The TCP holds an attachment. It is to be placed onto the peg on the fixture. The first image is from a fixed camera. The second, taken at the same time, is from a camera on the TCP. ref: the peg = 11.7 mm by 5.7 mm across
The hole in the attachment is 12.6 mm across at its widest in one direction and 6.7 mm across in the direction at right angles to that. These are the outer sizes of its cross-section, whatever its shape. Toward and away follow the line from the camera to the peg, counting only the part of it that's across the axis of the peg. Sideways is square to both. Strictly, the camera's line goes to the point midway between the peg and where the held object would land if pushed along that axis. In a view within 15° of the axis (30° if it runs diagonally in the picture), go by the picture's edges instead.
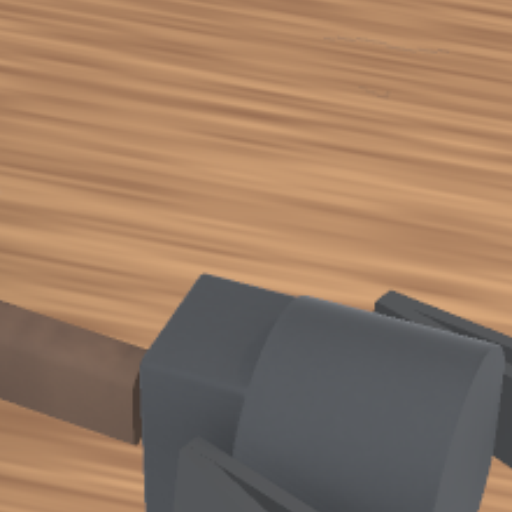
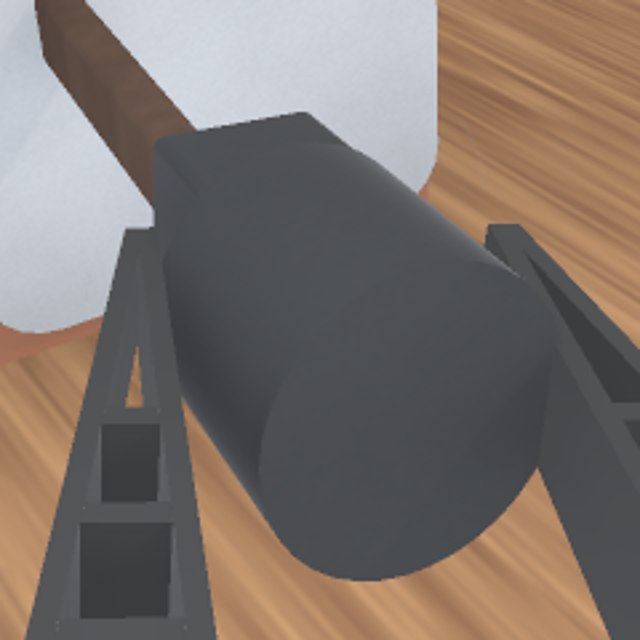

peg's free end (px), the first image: (144, 399)
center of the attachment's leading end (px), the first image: (173, 396)
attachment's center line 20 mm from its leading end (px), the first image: (352, 445)
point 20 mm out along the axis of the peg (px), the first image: (319, 459)
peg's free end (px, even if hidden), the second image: (219, 226)
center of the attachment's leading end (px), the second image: (231, 226)
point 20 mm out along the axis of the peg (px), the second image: (317, 350)
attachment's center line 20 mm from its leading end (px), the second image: (335, 339)
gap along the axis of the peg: 3.5 mm
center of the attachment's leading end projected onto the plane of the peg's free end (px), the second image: (216, 207)
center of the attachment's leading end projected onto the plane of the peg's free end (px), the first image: (143, 385)
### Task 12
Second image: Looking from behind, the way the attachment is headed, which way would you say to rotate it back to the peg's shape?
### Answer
Counterclockwise.
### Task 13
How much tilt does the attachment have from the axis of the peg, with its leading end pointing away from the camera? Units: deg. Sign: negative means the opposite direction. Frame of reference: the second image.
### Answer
4
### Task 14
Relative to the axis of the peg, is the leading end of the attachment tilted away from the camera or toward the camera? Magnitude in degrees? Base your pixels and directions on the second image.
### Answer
4° away
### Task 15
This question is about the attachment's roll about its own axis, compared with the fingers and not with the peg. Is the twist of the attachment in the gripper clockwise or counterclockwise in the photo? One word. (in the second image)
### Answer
counterclockwise
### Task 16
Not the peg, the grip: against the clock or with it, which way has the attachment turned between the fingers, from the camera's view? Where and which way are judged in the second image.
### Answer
against
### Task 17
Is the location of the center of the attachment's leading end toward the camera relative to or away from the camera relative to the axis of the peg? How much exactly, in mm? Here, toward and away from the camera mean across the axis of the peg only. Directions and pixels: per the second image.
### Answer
2.1 mm toward
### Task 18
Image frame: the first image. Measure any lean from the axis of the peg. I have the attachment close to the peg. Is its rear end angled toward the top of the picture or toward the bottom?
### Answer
Top
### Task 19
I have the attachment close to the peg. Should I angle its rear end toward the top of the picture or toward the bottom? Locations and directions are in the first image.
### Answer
Bottom
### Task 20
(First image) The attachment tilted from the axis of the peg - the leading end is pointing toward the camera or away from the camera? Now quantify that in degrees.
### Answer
4° away
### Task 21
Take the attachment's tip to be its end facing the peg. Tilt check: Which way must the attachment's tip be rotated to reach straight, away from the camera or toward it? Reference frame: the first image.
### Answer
The tip must be rotated 4° toward the camera.
